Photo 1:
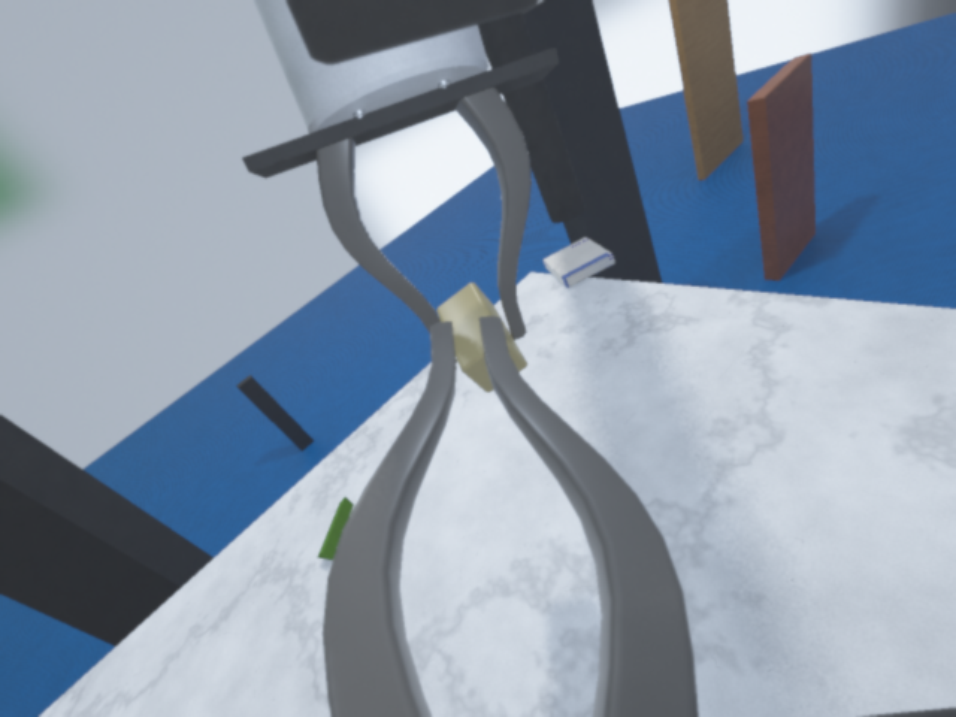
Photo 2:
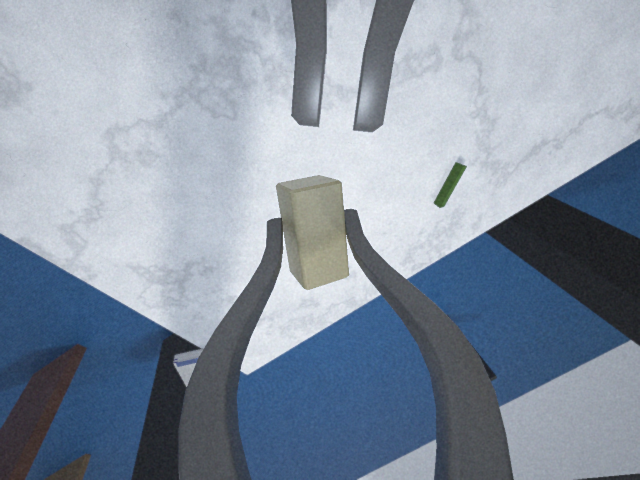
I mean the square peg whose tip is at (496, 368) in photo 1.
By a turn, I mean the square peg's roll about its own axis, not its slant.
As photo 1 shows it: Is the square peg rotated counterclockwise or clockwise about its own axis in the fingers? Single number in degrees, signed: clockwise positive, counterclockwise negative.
-21
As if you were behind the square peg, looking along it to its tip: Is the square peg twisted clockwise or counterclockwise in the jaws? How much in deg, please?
clockwise, 21°
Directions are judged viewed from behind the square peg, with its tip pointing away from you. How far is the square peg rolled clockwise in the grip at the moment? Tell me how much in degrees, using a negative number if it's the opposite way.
21
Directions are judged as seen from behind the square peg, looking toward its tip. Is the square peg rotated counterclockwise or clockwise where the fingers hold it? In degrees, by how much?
clockwise, 21°
